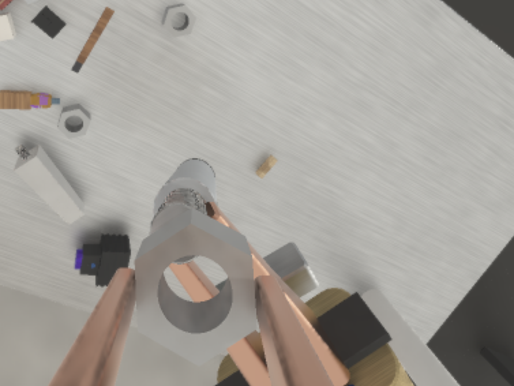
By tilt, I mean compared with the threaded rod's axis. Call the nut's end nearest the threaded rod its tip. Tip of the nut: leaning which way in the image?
Left
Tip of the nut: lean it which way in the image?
Right
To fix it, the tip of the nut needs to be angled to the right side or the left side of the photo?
It needs to be angled to the right side.
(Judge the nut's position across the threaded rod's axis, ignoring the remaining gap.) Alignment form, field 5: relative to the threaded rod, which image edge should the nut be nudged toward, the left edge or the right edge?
Left edge
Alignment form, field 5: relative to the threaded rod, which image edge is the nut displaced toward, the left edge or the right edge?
Right edge
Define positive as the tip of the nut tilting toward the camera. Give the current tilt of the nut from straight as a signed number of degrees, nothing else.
4
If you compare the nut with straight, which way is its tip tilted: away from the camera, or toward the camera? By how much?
Toward the camera, 4 degrees
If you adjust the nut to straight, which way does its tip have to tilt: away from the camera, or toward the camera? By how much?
Away from the camera, 4 degrees
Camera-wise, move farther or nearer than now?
Nearer
